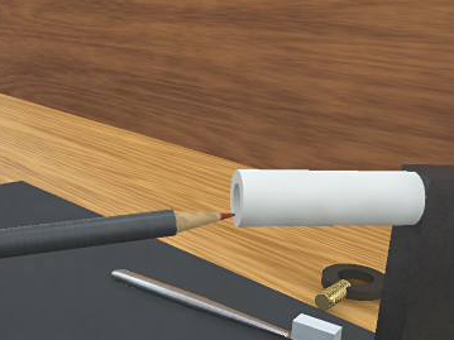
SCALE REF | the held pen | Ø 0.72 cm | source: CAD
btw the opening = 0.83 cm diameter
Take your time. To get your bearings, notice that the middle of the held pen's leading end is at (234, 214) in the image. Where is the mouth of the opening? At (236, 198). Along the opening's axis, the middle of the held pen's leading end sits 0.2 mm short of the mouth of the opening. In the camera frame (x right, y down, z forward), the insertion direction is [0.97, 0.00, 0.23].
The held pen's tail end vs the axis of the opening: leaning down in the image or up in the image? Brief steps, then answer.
Leading end at (234, 214)
50 mm back along its center line: (45, 238)
If it were straight, that would be at (43, 215)
The difference has a component of 22.6 px down in the image
At about 3.95 px/mm, that's 22.6 / 3.95 = 5.7 mm
Its tail end leans asin(5.7 / 50) = 7° that way, so its leading end points up in the image
Final answer: Down
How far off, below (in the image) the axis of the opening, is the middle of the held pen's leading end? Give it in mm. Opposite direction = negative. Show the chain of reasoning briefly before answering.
Leading end at (234, 214), opening at (236, 198)
Gap along the axis ≈ 0.2 mm
Pushed straight in, it lands at (235, 214)
Its miss has a component of 16.6 px down in the image
Scale that way ≈ 3.67 px/mm
Offset = 16.6 / 3.67 = 4.5 mm
Final answer: +4.5
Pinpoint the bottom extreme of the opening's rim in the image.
(236, 213)
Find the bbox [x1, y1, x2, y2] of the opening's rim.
[233, 182, 240, 213]
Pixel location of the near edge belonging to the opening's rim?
(240, 197)
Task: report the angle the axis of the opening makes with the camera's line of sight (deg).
76°
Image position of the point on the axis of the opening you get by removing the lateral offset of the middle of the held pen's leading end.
(235, 198)
